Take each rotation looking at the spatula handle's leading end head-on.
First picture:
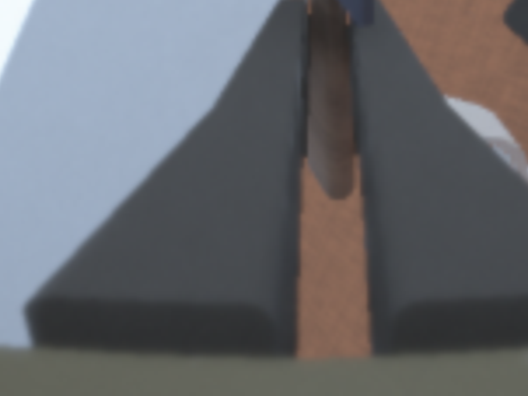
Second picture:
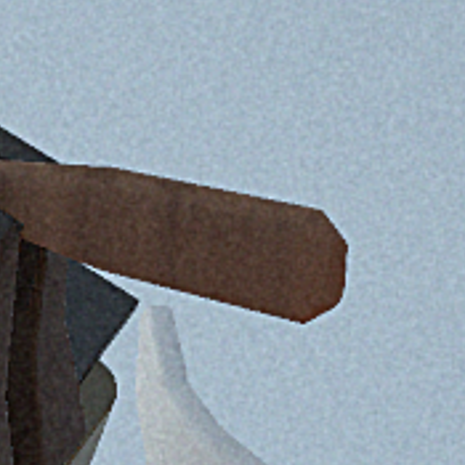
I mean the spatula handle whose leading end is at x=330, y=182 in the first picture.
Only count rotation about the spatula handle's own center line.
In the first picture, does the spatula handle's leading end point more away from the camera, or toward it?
Away
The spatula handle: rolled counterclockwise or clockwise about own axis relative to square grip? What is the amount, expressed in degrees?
Clockwise, 27 deg
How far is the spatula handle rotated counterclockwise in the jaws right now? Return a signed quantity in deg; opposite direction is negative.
-27
